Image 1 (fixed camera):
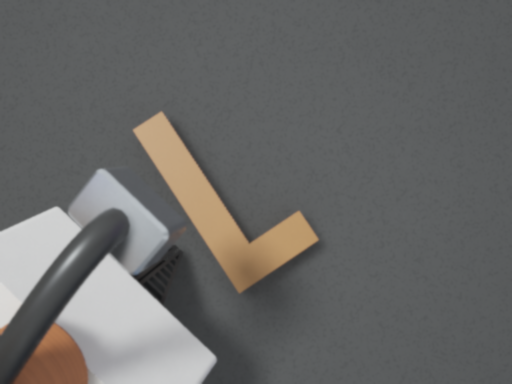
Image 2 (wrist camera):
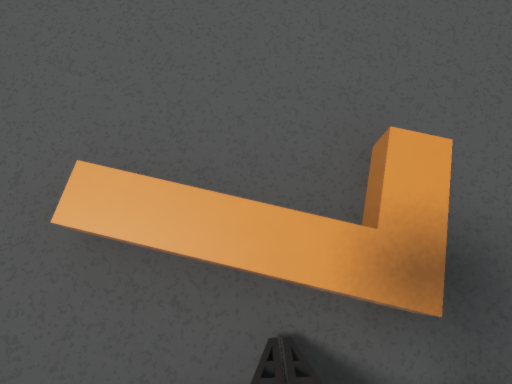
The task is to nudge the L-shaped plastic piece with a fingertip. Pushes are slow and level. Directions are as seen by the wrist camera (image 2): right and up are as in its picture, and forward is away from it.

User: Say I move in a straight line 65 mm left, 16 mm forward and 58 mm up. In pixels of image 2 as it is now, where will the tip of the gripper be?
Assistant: [117, 185]

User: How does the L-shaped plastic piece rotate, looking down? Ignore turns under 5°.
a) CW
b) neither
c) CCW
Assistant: a
